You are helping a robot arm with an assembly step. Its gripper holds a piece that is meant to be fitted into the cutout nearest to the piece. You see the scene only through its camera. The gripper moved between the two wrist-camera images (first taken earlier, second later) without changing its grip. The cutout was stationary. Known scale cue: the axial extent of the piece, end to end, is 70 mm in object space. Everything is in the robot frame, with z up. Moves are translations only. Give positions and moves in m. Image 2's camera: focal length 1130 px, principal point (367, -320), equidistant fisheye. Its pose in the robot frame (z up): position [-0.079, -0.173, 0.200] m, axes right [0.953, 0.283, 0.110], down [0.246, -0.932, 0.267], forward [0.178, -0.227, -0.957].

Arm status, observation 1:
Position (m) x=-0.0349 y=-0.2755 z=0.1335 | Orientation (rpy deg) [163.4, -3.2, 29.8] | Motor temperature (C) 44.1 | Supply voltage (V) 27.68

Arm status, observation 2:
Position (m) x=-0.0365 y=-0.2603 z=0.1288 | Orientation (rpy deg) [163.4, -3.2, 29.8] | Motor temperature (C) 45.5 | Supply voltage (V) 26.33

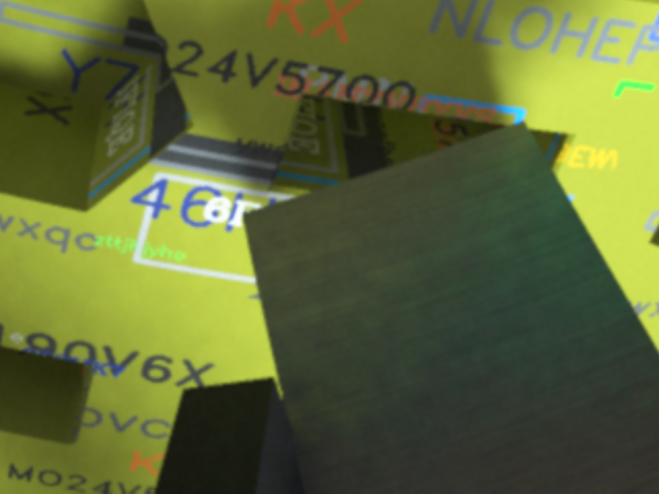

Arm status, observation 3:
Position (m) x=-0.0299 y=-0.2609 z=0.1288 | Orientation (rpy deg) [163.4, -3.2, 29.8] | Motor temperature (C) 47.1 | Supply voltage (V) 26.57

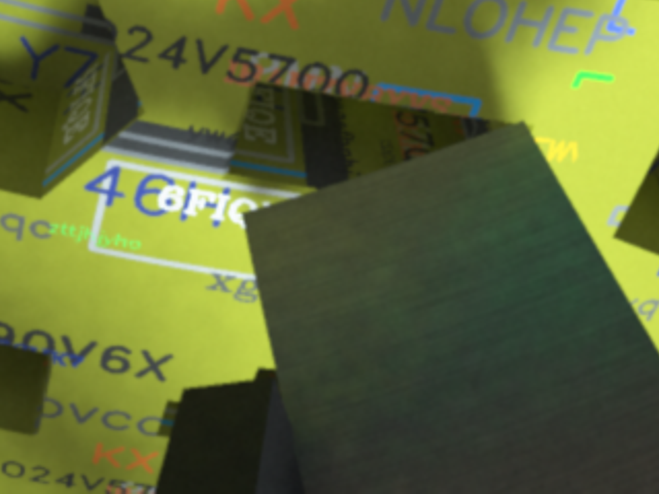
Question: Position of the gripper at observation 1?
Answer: x=-0.0349 y=-0.2755 z=0.1335
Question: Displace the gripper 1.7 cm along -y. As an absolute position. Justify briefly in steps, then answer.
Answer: Now at x=-0.0299 y=-0.2609 z=0.1288
Move by x=0.0000 y=-0.0170 z=0.0000
x: -0.0299 + 0.0000 = -0.0299
y: -0.2609 - 0.0170 = -0.2779
z: 0.1288 + 0.0000 = 0.1288
Answer: x=-0.0299 y=-0.2779 z=0.1288
